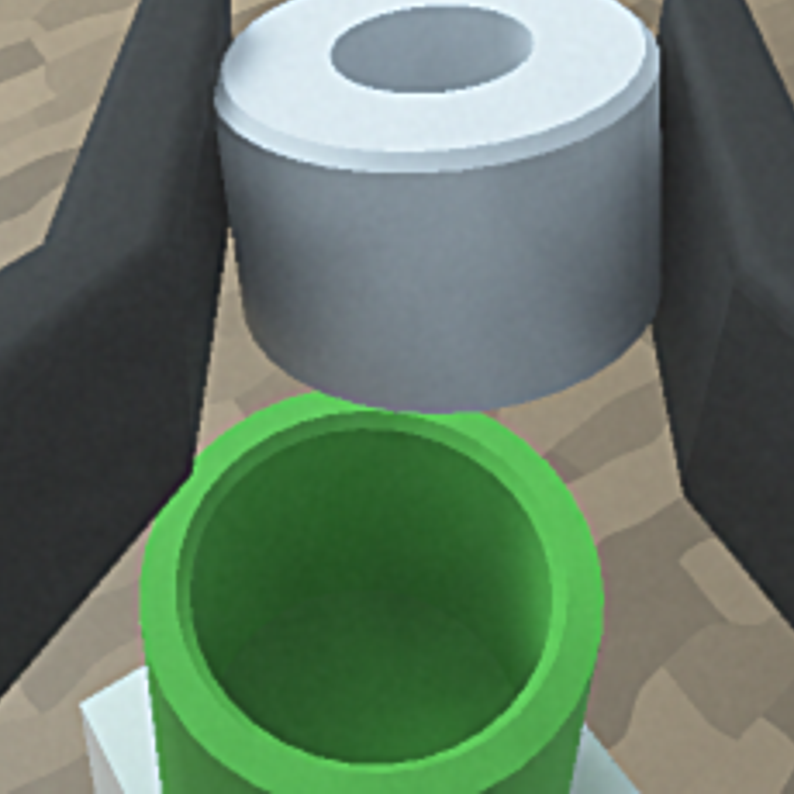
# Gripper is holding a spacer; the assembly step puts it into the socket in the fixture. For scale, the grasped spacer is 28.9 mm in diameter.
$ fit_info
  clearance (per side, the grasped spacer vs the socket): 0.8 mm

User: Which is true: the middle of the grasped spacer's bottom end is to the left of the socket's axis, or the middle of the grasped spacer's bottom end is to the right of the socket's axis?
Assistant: Right
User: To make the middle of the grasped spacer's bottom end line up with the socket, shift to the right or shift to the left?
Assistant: Left
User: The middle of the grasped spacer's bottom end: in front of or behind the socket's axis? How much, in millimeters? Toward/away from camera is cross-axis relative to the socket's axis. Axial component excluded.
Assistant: 0.2 mm in front
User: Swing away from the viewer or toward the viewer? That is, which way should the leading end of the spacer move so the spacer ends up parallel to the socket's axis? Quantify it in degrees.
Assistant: 11° away
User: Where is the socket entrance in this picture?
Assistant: (371,570)
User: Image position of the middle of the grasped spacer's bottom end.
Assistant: (449,273)
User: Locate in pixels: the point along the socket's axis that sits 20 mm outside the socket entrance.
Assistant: (377,415)
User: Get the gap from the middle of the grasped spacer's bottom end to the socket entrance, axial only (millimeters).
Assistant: 35.7
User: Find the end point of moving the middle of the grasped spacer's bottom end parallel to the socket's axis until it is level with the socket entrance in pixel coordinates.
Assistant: (426,577)
